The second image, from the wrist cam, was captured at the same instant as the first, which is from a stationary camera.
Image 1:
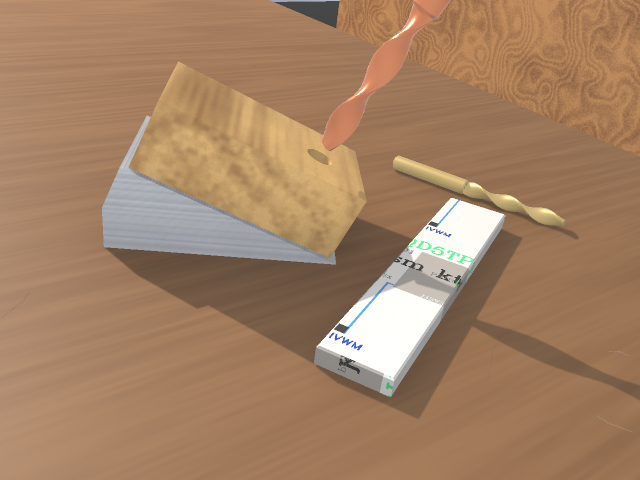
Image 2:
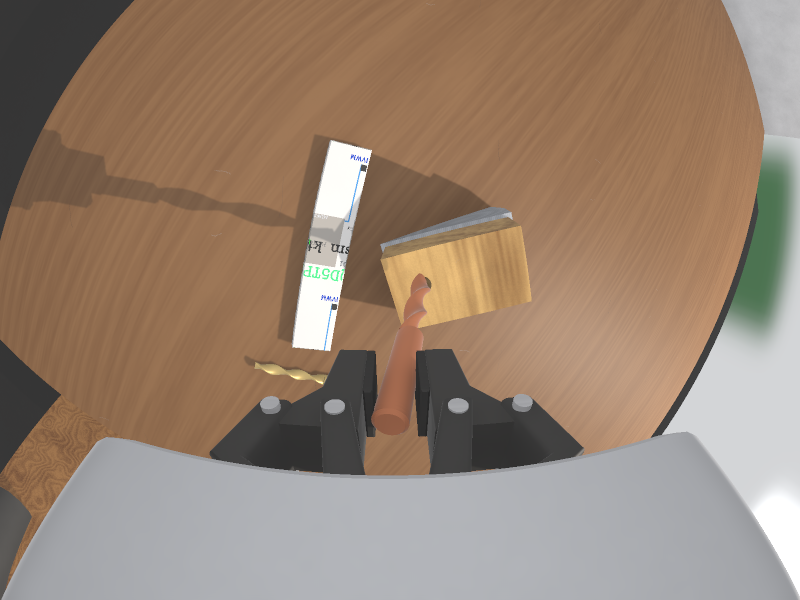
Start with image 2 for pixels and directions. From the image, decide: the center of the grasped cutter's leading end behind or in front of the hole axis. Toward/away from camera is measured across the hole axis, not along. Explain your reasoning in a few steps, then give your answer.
Image 2: leading end at (422, 281), hole at (422, 285)
Image 1: leading end at (327, 144), hole at (319, 156)
Let g be the gap along the axis, d the offset away from image 2's camera, and s the offset to the right in image 2
s ≈ 0.1 mm
In image 2 it looks -1.6 mm out along the axis: 0.37 g + 0.93 d = -1.6
In image 1 it looks 5.1 mm out along the axis: 0.95 g + 0.32 d = 5.1
Solving: g = 6.9 mm, d = -4.5 mm
Answer: in front
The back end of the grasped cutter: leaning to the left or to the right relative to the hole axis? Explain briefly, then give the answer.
Leading end at (422, 281)
50 mm back along its center line: (411, 329)
If it were straight, that would be at (423, 329)
The difference has a component of 11.7 px to the left
At about 2.63 px/mm, that's 11.7 / 2.63 = 4.4 mm
Its back end leans asin(4.4 / 50) = 5° that way, so its leading end points to the right
Answer: left
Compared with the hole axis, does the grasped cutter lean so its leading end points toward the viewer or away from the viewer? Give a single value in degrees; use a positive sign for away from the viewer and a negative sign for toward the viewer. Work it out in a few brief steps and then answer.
Leading end at (422, 281)
50 mm back along its center line: (411, 329)
If it were straight, that would be at (423, 329)
The difference has a component of 0.1 px away from the viewer
At about 2.29 px/mm, that's 0.1 / 2.29 = 0.0 mm
Its back end leans asin(0.0 / 50) = 0° that way
Answer: 0
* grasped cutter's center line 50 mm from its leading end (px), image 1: (414, 24)
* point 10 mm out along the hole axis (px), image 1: (333, 134)
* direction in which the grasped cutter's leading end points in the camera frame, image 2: [0.14, -0.41, 0.90]
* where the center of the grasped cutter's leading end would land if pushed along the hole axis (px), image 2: (422, 277)
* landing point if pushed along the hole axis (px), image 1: (317, 160)
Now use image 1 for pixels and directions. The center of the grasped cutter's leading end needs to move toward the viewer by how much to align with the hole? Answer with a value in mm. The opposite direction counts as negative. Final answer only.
-4.5
